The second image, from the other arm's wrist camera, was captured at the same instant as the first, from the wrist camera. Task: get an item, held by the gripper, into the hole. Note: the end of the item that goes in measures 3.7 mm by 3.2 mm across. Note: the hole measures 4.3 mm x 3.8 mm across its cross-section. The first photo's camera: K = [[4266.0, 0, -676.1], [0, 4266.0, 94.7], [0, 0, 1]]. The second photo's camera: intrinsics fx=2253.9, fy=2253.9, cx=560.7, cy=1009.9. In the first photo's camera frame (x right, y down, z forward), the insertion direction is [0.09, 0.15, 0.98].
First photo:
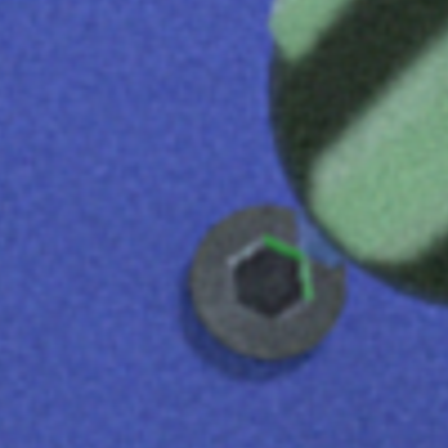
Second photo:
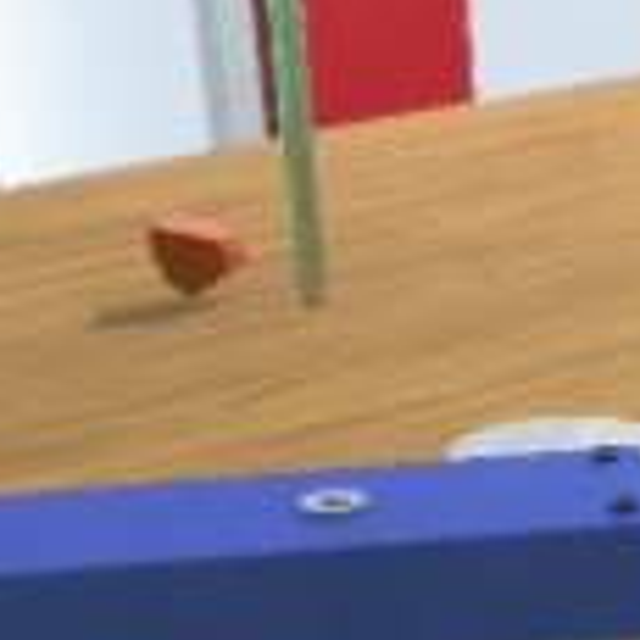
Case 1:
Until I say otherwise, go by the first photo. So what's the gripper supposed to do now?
It's lined up and straight, so guide it straight in.
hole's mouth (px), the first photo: (269, 281)
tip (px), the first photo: (329, 231)
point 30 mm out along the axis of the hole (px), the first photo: (346, 214)
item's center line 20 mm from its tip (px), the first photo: (393, 177)
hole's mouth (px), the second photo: (334, 500)
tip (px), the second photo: (314, 304)
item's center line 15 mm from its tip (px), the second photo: (301, 170)
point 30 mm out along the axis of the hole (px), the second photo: (308, 248)
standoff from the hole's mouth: 24 mm
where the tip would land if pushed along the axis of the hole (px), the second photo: (334, 500)
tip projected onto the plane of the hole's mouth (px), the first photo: (270, 282)
